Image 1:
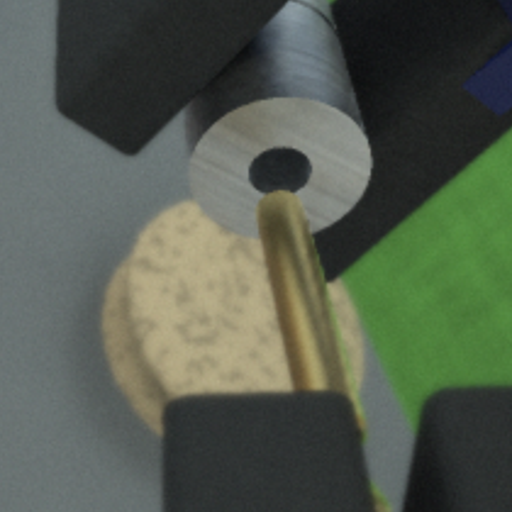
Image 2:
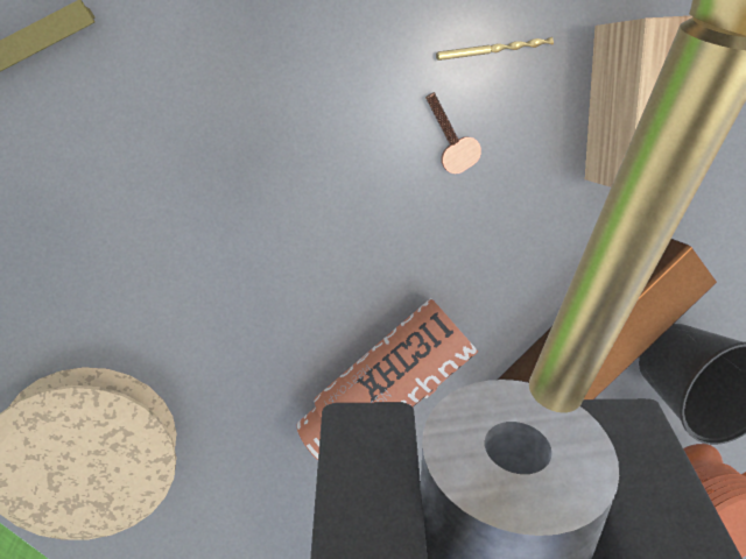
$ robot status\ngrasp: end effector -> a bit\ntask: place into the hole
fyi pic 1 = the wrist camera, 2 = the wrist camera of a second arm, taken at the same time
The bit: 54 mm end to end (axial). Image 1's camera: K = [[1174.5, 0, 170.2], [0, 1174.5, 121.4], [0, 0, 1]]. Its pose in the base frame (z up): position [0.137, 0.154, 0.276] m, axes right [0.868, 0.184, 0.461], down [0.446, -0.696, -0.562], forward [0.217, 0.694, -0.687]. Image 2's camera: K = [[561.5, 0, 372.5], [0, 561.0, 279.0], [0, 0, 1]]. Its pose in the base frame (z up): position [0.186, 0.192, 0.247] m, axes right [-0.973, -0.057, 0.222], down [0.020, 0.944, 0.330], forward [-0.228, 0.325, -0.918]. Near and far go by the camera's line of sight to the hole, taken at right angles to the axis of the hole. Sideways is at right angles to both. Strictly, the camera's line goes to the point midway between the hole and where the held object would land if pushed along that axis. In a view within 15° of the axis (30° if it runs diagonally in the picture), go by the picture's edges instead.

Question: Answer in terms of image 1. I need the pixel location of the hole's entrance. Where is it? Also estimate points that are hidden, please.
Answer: (280, 172)
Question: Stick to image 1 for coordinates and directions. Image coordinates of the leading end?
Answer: (278, 209)
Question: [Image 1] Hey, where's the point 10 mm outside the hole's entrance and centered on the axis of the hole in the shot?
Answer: (295, 260)
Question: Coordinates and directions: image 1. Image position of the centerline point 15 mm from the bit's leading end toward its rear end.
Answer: (310, 336)
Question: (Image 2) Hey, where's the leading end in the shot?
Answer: (553, 393)
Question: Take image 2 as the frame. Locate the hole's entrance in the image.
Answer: (517, 446)
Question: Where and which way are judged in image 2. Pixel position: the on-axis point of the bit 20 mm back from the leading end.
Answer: (684, 122)
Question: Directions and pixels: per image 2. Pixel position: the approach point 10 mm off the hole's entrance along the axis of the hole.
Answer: (537, 345)
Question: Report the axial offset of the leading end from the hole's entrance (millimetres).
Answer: 6 mm
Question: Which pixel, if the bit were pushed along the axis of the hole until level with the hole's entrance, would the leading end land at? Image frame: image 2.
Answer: (540, 452)
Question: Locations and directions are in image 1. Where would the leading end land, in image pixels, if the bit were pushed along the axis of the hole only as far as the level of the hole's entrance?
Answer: (270, 157)
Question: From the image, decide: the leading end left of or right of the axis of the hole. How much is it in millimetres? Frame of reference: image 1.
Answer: left, 1 mm
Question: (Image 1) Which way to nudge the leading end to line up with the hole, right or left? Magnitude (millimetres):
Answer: right, 1 mm
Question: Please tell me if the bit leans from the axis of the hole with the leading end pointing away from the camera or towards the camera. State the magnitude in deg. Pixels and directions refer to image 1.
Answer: away, 9.0°
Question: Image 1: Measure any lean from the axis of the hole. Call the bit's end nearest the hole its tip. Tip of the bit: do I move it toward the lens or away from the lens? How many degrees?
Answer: Toward the lens, 9.0°
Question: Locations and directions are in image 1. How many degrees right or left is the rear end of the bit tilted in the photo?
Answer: 2.5° right.
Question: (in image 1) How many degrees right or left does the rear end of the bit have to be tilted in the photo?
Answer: 2.5° left.
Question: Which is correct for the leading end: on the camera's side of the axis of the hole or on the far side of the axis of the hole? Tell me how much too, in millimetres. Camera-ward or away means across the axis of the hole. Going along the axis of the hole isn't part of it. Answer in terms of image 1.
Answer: camera's side, 2 mm
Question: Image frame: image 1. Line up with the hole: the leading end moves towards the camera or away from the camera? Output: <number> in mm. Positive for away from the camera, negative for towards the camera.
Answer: 2
